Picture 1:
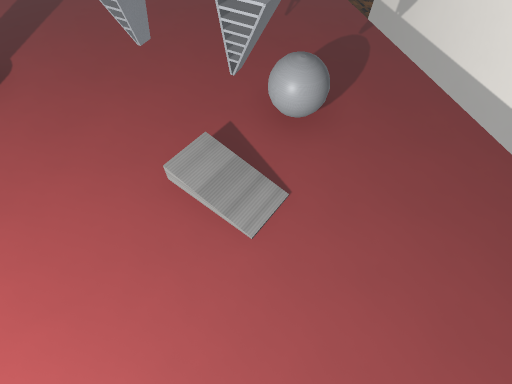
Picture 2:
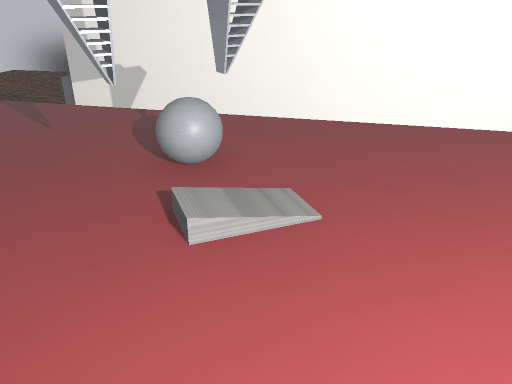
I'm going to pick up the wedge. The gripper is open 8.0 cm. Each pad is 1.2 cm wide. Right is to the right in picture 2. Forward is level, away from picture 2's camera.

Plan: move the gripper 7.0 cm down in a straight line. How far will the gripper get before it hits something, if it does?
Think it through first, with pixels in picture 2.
Path of the gripper's tip: [170, 77] to [178, 169]
Height above the table: 10.9 cm to 3.9 cm
Nothing is in the way.
Answer: All the way
